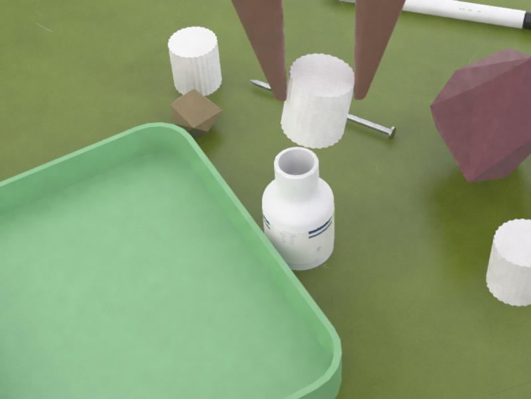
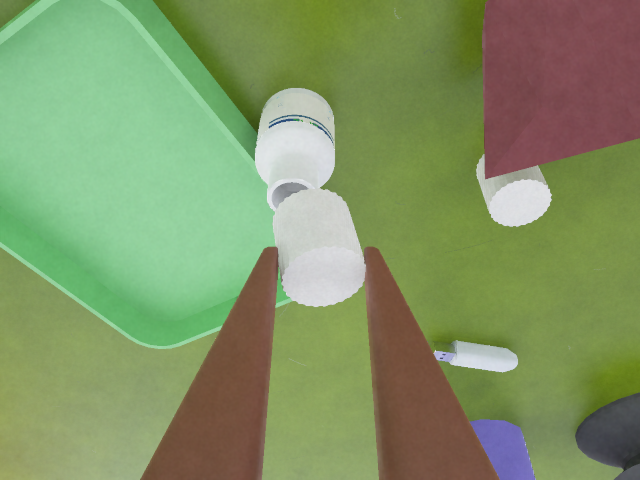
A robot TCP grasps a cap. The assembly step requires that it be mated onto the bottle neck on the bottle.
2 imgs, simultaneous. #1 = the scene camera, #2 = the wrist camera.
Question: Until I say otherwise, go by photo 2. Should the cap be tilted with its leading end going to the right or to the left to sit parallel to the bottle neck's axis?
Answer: right
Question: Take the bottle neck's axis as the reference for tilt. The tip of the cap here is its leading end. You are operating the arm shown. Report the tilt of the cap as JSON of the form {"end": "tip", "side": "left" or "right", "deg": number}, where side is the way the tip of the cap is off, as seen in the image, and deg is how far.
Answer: {"end": "tip", "side": "left", "deg": 9}
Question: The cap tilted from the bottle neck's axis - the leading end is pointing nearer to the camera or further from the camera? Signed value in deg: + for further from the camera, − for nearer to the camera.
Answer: 1
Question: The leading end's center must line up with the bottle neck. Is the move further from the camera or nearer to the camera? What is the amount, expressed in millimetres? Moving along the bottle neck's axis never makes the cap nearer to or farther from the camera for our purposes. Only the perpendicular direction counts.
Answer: further, 4.3 mm
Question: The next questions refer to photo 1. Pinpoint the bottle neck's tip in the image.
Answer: (296, 162)
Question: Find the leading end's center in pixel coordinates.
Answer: (312, 126)
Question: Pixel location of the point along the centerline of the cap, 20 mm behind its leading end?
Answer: (321, 83)
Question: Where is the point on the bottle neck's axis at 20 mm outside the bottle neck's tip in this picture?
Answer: (294, 122)
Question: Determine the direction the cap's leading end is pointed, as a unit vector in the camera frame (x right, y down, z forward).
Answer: [-0.11, 0.67, 0.74]
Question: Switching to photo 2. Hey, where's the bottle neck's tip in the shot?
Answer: (292, 199)
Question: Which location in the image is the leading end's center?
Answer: (311, 219)
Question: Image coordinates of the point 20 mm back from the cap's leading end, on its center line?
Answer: (322, 267)
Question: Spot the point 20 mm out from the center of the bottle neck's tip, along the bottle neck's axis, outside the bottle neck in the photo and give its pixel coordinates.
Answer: (289, 242)
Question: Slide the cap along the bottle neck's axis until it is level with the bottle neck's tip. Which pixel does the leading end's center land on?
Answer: (311, 189)
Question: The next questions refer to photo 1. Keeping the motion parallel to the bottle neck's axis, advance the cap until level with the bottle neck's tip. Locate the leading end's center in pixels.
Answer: (313, 154)
